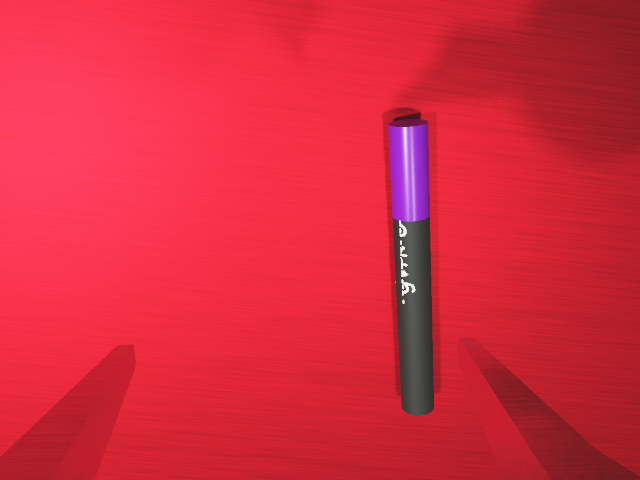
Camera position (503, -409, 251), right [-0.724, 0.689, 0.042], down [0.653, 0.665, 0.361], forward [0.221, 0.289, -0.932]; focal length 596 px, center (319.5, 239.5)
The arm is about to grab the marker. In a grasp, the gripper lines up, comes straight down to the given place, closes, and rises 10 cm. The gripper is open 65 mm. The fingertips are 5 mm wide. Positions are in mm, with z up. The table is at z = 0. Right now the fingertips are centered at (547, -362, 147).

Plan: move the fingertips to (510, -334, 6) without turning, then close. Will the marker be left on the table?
No

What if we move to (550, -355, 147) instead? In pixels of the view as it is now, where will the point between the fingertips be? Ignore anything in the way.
(315, 379)

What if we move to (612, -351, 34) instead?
(201, 316)

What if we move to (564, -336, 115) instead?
(319, 384)

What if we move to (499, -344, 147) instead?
(545, 251)

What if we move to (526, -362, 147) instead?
(377, 282)

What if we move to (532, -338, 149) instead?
(433, 381)
